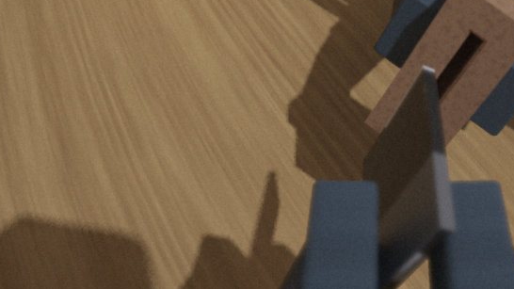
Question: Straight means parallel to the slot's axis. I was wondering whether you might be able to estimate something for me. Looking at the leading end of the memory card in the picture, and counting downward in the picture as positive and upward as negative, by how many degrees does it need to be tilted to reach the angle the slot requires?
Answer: +12°

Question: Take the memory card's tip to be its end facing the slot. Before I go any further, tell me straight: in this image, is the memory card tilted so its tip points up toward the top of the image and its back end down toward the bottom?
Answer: Yes

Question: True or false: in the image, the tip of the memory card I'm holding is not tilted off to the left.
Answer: False

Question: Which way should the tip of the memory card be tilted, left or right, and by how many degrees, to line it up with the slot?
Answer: Right, 21 degrees

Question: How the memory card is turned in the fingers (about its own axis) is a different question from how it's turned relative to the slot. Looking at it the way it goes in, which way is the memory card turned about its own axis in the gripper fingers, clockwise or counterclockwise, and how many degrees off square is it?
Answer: 24° clockwise

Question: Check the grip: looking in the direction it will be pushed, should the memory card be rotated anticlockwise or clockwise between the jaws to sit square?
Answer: It should be rotated anticlockwise between the jaws.

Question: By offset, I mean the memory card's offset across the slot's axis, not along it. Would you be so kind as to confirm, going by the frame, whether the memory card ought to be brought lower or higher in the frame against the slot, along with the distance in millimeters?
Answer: Lower, 0.9 mm

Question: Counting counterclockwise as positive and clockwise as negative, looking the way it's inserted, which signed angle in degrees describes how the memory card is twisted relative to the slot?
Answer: 3°

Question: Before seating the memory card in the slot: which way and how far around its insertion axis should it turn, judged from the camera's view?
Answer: clockwise 3°

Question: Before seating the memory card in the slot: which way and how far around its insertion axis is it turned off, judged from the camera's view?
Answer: counterclockwise 3°

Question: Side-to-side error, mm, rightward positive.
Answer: -3.4 mm

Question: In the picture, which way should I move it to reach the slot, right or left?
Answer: right

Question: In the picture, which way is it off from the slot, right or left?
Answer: left
